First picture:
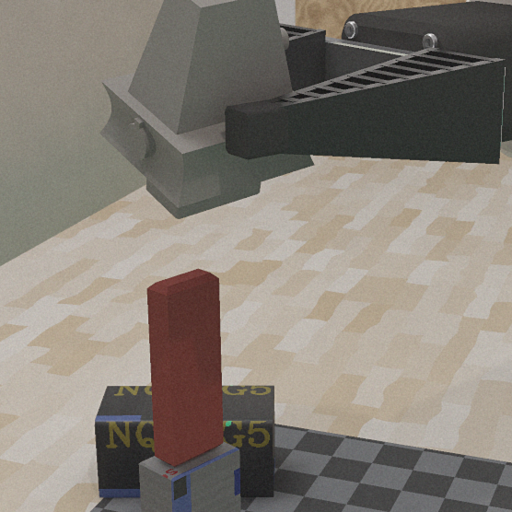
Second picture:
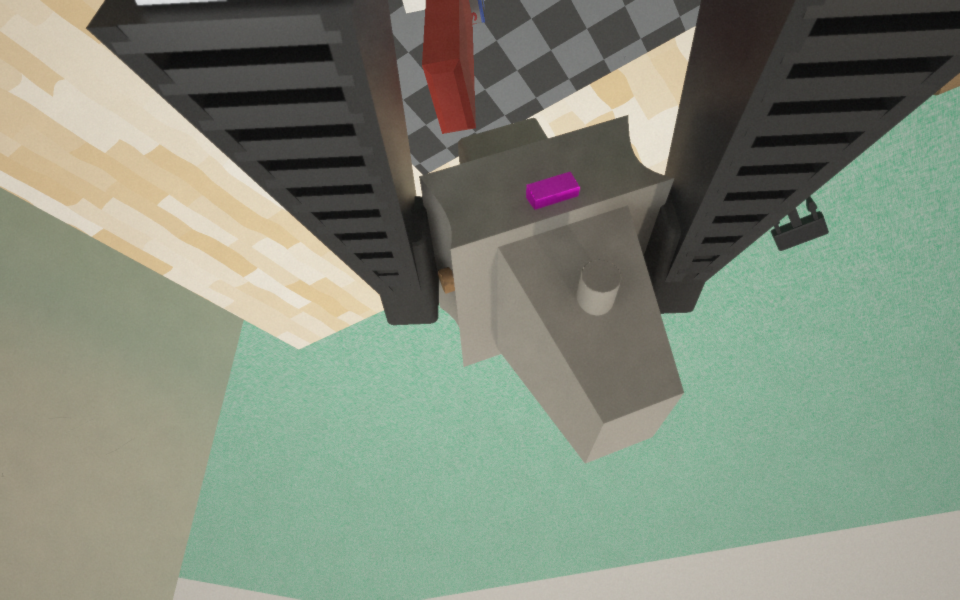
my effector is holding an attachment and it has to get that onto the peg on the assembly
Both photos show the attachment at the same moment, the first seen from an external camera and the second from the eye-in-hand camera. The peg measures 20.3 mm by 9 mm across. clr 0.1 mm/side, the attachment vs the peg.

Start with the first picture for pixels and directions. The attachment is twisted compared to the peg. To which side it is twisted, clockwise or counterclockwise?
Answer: Clockwise
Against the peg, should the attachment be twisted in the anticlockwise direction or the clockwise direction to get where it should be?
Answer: anticlockwise
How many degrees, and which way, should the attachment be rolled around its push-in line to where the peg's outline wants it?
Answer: 8.2° counterclockwise.
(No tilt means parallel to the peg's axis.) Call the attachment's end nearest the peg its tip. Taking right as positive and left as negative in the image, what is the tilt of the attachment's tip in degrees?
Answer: -5.6°
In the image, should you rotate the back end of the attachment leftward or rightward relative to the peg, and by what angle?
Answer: Leftward, 5.6°
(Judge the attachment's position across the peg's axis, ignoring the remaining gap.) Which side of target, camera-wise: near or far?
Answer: Near.
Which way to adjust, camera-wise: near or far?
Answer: Far.
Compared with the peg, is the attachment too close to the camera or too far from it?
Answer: Too close
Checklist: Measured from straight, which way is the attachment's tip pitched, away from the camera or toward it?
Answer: The tip is pitched 19.1° away from the camera.
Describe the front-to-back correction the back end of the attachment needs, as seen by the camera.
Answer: Leaning away from the camera
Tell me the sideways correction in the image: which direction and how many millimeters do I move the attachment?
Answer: Left, 6.5 mm
